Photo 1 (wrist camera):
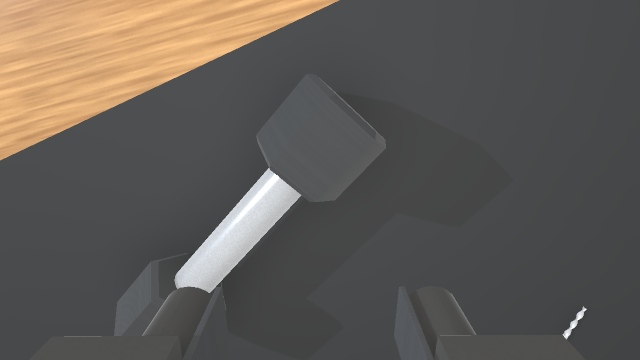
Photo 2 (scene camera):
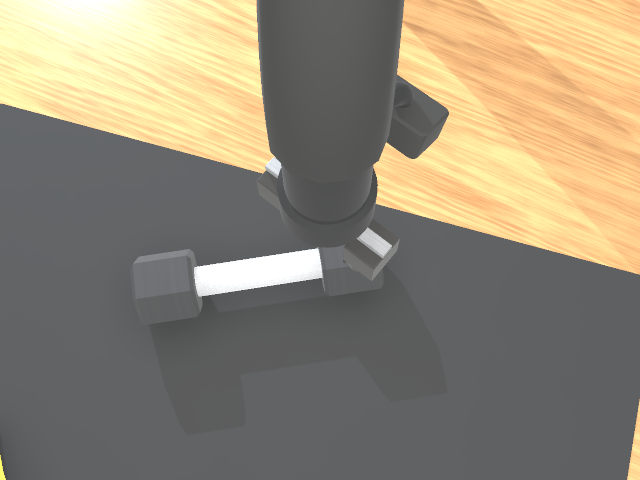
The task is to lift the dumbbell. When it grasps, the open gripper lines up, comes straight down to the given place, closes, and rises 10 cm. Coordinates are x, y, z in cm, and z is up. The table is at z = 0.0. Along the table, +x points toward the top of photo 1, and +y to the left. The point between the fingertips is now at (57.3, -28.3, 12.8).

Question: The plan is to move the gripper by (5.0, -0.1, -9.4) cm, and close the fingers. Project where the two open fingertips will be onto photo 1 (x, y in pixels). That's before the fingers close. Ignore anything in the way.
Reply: (272, 91) and (360, 91)

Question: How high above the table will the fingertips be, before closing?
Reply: 3.4 cm

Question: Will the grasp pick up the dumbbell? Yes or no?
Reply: No

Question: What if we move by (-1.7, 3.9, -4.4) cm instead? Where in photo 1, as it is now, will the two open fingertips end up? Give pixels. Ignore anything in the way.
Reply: (164, 270) and (270, 270)

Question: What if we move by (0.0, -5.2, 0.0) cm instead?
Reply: (430, 318) and (597, 317)

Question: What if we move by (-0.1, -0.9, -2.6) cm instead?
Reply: (276, 262) and (404, 262)
